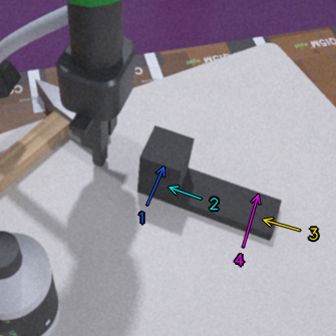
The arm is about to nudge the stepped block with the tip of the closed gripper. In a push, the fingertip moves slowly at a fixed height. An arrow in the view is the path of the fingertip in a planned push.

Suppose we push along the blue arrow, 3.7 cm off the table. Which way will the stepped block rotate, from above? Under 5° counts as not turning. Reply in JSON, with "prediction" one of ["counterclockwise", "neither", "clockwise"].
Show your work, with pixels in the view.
The push goes from (147, 205) to (163, 167).
In the view, it goes mostly up.
The center of mass is at (186, 178). Projected to the push's height, it's at (187, 171).
The push's line passes left of the center of mass.
Pushing up, left of the center of mass, turns it clockwise.
Answer: {"prediction": "clockwise"}
